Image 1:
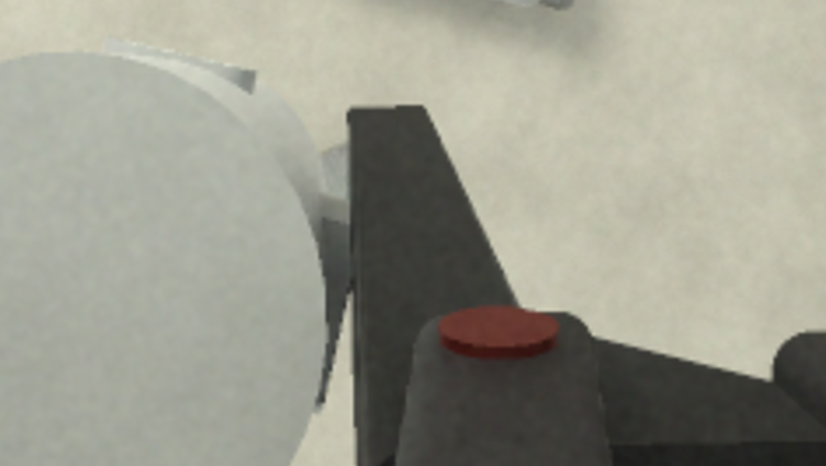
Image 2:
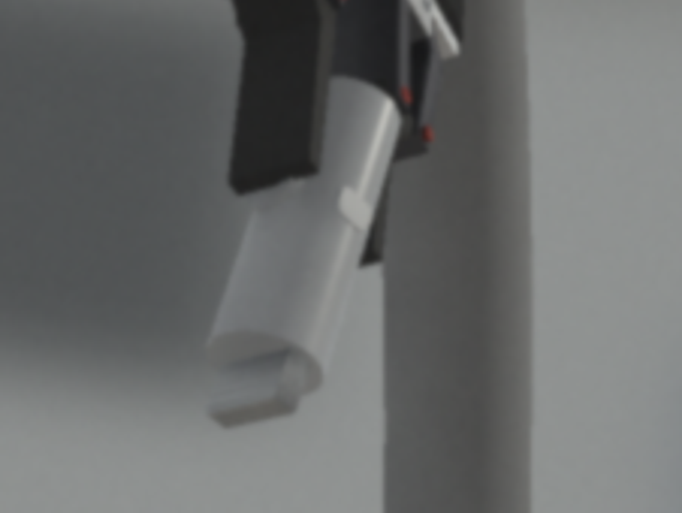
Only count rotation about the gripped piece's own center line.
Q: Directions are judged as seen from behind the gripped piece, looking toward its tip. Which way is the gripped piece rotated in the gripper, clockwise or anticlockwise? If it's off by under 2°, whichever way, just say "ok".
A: Clockwise
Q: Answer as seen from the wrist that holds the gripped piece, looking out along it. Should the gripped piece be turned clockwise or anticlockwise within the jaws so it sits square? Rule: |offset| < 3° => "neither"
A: Anticlockwise
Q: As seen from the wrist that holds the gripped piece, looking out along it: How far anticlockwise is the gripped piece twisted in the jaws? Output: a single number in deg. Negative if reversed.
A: -14
